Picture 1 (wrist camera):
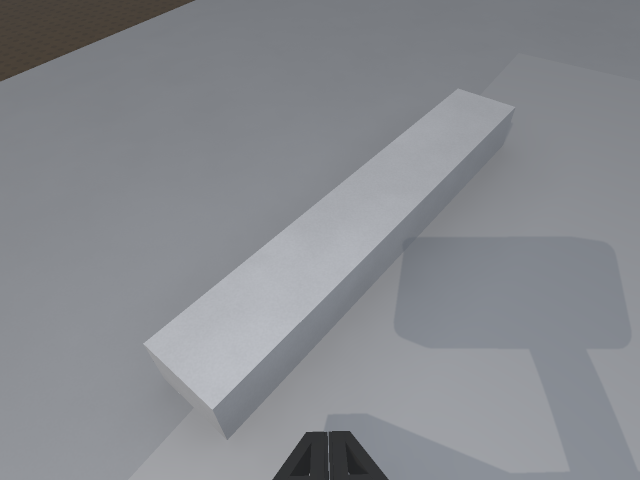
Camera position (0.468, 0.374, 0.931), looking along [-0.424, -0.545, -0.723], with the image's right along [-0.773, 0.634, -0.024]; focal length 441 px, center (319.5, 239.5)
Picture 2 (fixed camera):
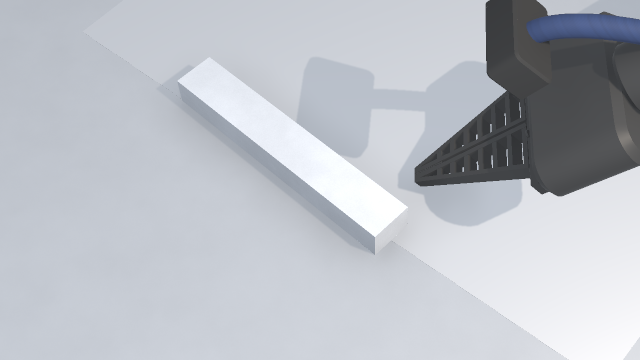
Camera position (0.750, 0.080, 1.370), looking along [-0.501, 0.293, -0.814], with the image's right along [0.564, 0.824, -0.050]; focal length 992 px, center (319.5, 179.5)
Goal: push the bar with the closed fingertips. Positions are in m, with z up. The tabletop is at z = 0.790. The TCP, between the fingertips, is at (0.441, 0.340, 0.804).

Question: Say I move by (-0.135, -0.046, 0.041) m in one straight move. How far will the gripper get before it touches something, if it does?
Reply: All the way
